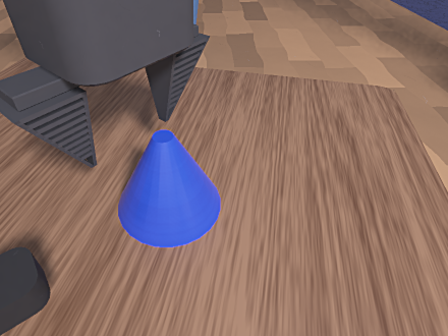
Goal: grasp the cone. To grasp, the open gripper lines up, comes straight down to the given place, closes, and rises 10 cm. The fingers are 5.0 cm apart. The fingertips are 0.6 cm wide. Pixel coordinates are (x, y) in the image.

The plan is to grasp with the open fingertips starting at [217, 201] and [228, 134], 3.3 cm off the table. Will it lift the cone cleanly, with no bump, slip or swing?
No
